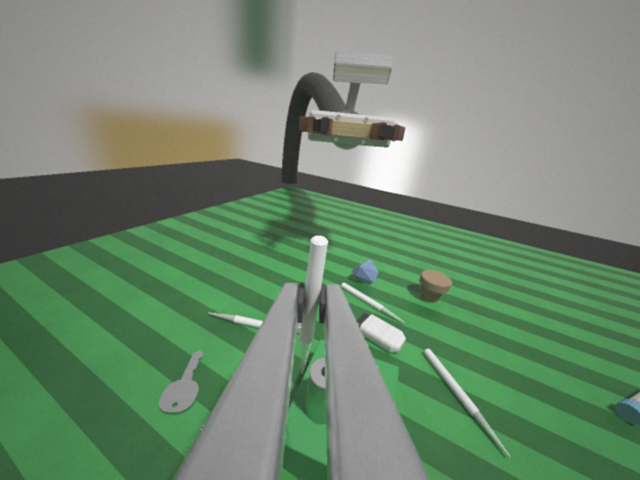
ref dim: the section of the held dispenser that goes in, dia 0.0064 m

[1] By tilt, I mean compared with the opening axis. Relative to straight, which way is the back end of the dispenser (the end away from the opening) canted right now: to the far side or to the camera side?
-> Camera side

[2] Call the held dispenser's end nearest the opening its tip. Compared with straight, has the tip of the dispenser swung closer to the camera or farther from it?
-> farther

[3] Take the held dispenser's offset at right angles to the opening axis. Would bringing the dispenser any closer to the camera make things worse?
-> Yes

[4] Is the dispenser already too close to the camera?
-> Yes

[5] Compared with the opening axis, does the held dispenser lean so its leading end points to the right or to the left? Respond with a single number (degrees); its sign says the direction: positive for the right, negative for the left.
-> -1

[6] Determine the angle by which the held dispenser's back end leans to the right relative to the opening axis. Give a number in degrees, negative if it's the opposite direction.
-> 1
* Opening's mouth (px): (327, 371)
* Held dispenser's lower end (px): (301, 372)
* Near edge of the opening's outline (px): (326, 377)
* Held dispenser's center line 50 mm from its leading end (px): (310, 308)
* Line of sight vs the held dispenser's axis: 33°
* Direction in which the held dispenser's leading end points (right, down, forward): [-0.12, 0.87, 0.48]
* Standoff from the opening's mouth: 2.9 mm
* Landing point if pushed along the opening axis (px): (301, 376)
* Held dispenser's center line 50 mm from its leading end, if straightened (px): (309, 303)
